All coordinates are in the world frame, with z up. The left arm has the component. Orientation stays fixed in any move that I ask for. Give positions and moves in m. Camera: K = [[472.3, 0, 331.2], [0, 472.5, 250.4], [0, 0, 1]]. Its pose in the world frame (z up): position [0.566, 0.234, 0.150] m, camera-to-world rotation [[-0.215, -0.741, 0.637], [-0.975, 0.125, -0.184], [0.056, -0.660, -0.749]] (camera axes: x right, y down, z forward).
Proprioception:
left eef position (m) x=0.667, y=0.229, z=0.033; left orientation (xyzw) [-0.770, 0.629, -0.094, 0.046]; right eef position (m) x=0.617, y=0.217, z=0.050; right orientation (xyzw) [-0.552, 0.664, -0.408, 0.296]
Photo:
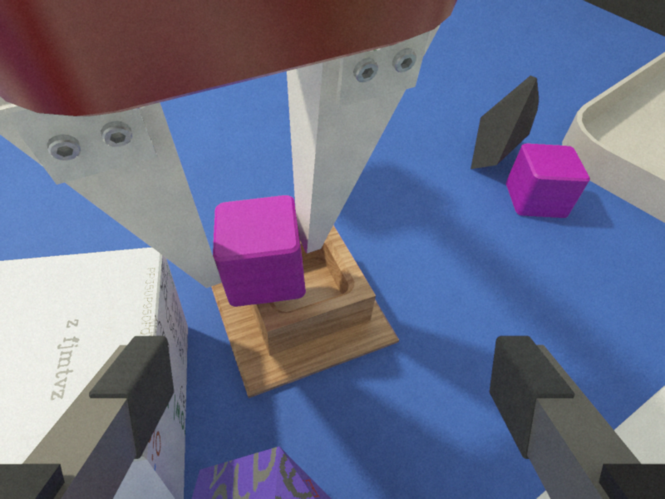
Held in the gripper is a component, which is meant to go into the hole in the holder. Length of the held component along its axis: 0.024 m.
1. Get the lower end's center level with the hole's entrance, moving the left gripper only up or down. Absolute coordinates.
x=0.667, y=0.229, z=0.029
